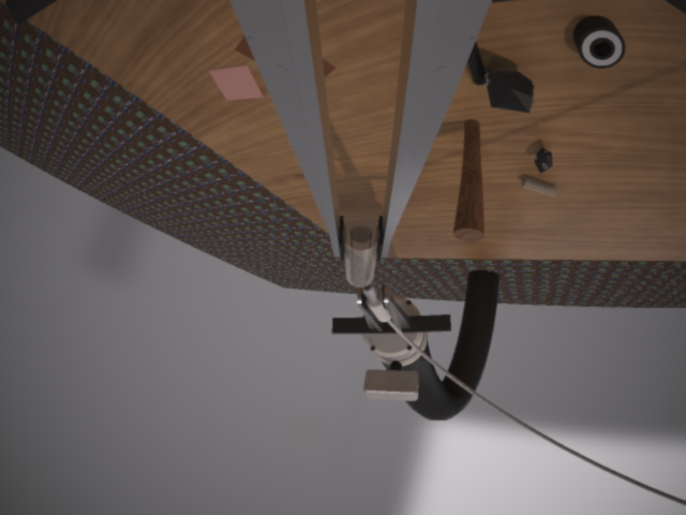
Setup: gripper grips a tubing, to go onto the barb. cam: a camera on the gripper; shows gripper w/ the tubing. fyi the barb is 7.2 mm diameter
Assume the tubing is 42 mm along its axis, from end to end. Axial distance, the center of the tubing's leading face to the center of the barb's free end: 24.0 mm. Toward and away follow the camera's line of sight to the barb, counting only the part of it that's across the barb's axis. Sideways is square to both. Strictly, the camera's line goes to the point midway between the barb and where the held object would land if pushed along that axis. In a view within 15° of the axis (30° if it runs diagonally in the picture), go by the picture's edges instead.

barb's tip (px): [367, 286]
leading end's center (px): [359, 274]
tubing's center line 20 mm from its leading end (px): [360, 258]
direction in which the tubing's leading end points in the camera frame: [0.04, 0.39, 0.92]
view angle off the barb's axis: 18°
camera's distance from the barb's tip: 17.8 cm
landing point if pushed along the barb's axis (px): [368, 288]
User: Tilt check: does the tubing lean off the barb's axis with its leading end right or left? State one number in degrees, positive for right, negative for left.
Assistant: -11
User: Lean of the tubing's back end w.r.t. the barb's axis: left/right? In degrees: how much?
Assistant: 11° right
